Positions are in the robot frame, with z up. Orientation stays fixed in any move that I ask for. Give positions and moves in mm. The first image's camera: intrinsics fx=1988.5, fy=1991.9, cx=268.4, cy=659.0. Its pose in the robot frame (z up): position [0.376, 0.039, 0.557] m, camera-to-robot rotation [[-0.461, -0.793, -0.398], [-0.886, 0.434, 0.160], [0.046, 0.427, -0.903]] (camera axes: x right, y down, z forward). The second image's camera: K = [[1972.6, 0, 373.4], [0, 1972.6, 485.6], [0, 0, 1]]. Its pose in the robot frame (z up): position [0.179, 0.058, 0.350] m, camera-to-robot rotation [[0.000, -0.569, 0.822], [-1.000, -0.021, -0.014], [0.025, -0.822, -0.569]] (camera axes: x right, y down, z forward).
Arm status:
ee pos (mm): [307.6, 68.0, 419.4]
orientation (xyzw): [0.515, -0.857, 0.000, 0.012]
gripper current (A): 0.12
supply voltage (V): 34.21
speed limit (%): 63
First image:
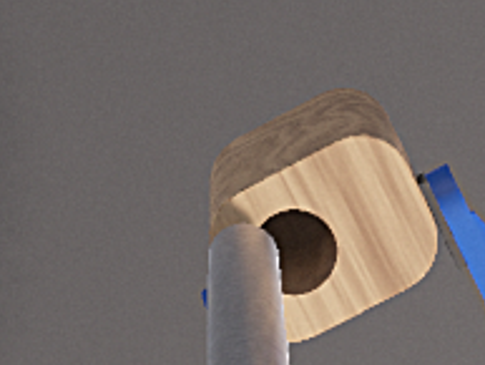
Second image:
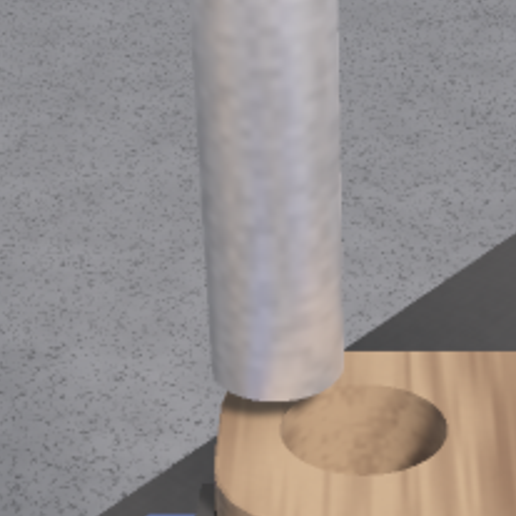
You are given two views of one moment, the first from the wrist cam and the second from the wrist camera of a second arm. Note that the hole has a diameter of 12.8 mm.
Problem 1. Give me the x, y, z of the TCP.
[307.6, 68.0, 419.4]
